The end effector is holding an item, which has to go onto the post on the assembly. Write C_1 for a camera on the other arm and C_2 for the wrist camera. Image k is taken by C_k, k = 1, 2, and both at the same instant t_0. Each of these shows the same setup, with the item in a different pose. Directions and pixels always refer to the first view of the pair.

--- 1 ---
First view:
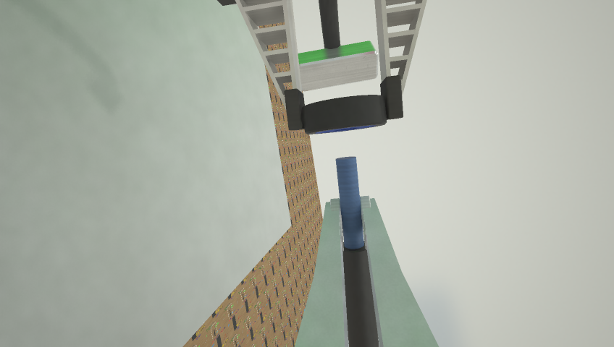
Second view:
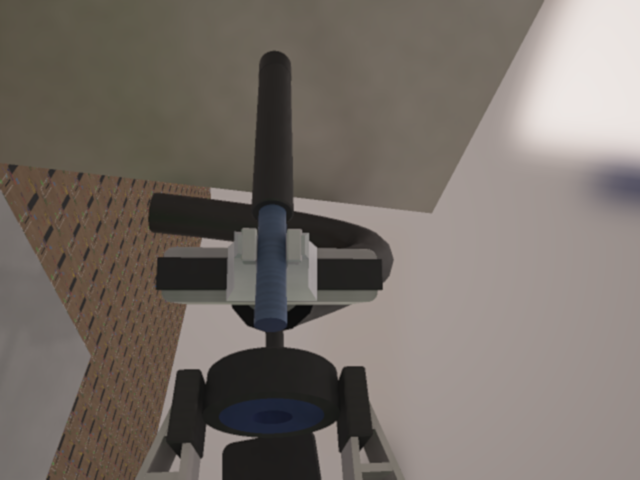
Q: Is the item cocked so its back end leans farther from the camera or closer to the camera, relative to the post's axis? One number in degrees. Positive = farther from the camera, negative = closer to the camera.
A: 3.6
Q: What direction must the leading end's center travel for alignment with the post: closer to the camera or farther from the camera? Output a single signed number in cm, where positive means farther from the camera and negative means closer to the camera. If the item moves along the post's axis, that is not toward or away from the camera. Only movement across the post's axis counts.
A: 0.4
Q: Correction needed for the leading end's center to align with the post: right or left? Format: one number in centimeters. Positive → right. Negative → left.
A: -0.1
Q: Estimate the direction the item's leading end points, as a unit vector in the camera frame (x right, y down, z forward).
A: [0.12, 0.99, 0.08]

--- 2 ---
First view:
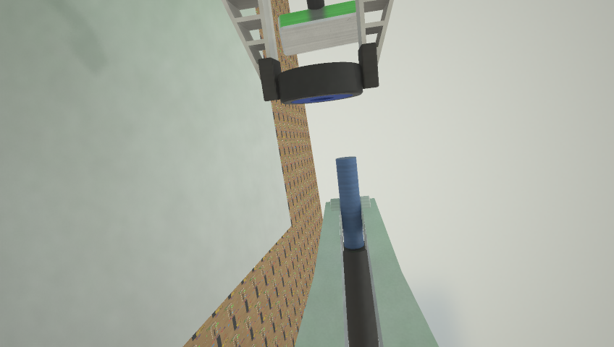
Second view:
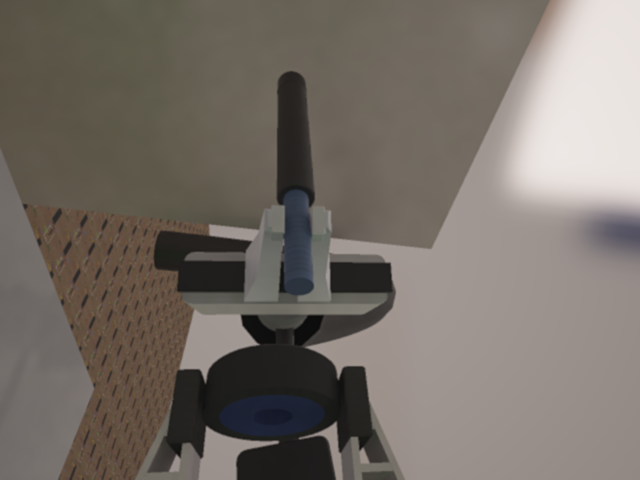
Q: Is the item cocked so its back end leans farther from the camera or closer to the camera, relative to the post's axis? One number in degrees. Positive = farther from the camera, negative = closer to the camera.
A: 0.2
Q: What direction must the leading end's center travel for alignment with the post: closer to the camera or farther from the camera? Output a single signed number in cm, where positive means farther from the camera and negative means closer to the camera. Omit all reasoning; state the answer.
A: 0.5
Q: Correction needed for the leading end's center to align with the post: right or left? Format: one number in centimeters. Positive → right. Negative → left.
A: 0.8
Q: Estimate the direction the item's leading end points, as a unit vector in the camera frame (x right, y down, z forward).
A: [0.11, 0.98, 0.14]

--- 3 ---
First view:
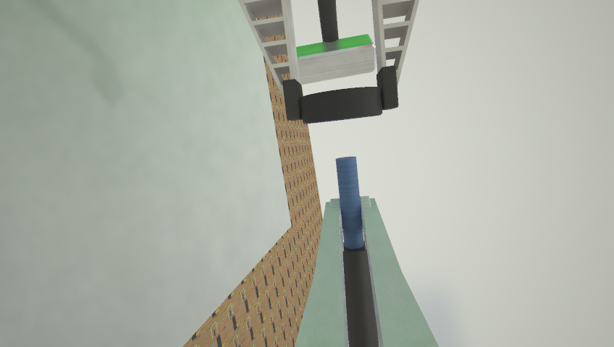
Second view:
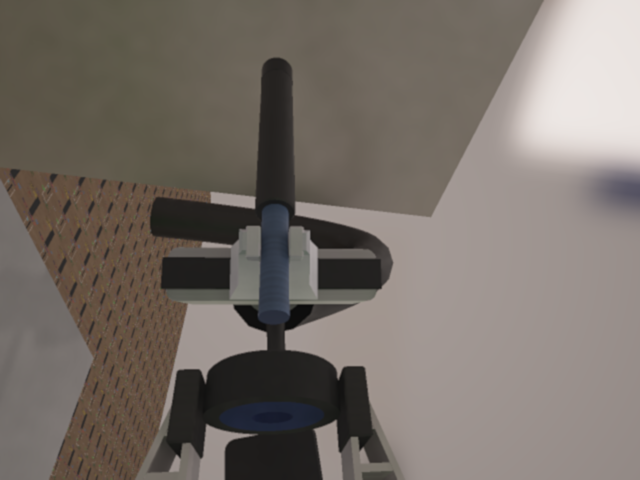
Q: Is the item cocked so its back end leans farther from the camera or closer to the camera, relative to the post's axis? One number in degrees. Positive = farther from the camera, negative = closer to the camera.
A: 0.0
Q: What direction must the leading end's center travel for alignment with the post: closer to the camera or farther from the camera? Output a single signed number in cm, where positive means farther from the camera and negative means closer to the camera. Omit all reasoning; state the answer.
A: 0.0
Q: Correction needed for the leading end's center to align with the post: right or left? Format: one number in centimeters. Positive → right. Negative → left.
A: 0.0
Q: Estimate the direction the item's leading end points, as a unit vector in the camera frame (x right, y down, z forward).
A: [0.11, 0.98, 0.14]

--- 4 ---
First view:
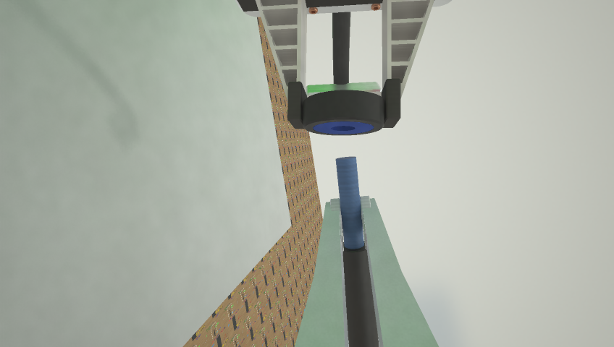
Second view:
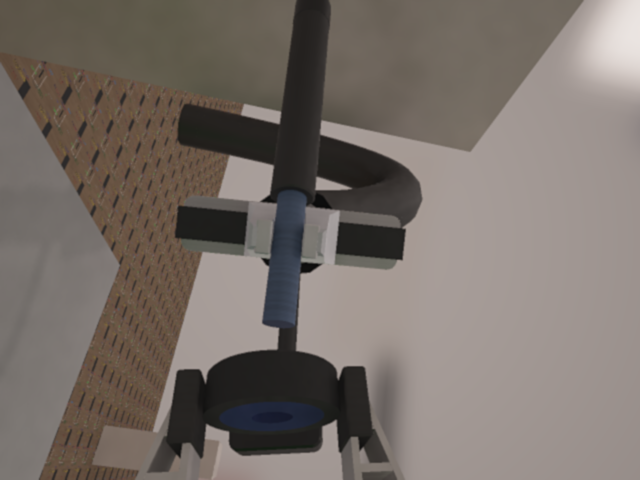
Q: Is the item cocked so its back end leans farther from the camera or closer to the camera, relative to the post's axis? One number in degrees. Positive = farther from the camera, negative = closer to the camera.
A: 12.9
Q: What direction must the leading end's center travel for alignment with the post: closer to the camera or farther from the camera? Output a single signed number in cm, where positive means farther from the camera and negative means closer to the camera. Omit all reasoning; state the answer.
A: 0.3
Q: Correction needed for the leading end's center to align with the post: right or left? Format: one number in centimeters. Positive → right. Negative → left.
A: 0.0
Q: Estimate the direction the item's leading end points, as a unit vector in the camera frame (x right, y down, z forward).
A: [-0.01, 1.00, -0.07]

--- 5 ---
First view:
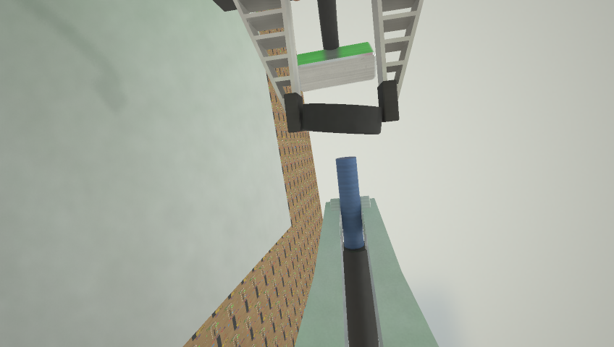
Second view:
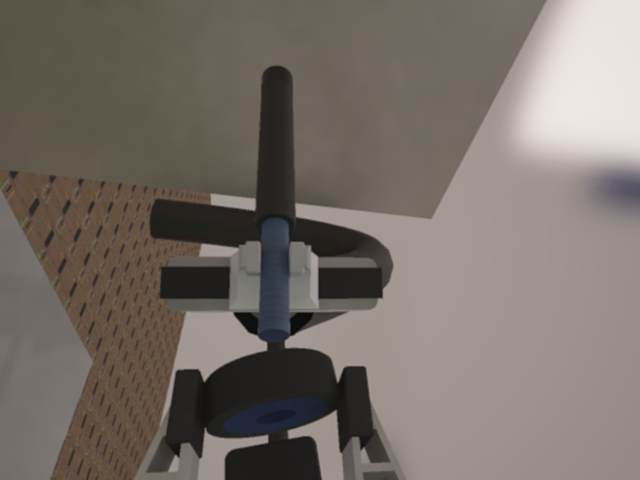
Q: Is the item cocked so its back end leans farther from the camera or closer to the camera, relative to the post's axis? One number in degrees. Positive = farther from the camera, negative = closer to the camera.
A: -0.2
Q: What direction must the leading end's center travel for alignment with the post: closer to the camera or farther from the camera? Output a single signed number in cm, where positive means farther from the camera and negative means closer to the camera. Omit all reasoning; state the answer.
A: -0.1
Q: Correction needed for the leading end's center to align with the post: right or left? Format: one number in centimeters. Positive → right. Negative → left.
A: 0.1
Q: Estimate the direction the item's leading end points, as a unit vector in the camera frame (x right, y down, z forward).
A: [-0.05, 0.98, 0.17]

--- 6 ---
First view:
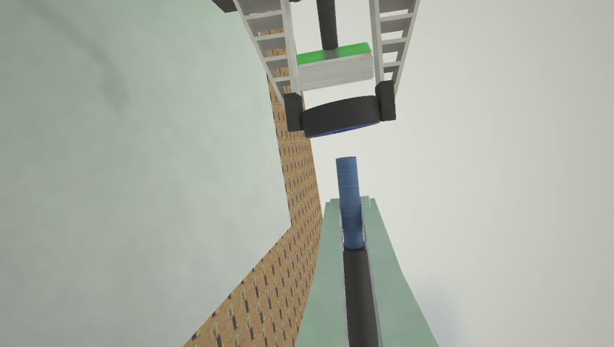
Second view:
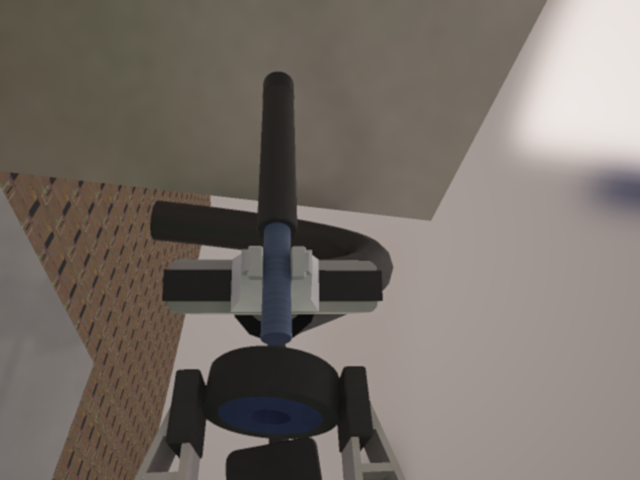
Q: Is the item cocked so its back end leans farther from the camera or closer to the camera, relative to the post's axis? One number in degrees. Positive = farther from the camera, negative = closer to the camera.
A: 3.9
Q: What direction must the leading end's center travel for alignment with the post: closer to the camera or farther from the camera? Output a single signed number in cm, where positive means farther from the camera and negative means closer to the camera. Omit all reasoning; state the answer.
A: -0.4
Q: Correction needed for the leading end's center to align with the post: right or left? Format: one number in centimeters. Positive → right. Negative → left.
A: 0.0
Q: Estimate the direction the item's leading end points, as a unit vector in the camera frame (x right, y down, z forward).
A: [0.21, 0.98, 0.06]
